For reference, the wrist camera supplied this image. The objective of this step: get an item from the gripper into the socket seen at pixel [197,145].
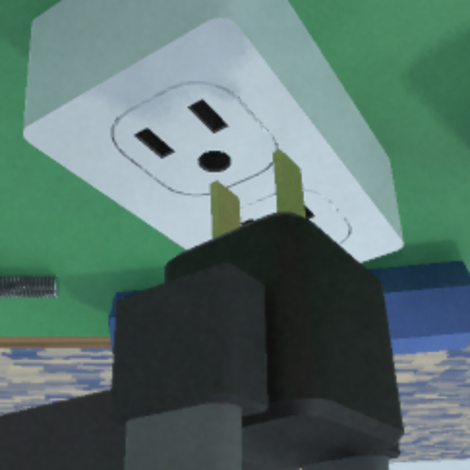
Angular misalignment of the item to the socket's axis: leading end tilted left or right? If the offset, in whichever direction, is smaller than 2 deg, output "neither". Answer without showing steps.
neither
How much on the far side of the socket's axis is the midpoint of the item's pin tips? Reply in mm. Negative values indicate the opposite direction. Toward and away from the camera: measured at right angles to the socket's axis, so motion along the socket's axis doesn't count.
-8
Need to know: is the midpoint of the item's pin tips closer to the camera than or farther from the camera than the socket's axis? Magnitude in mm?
Closer, 8 mm
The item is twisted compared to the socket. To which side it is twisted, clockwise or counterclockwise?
Counterclockwise
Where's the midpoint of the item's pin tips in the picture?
[271, 188]
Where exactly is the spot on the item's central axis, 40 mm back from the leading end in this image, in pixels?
[289, 409]
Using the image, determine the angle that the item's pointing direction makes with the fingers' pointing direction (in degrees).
3 deg
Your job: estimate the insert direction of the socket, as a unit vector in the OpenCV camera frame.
[-0.08, -0.94, 0.34]
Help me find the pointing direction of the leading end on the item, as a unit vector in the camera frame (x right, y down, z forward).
[-0.07, -0.94, 0.34]
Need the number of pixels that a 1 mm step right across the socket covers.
5.1
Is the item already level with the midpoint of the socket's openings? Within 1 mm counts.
No
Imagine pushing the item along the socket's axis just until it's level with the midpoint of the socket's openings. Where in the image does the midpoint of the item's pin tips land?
[264, 111]
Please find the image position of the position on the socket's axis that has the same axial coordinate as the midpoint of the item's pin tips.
[200, 220]
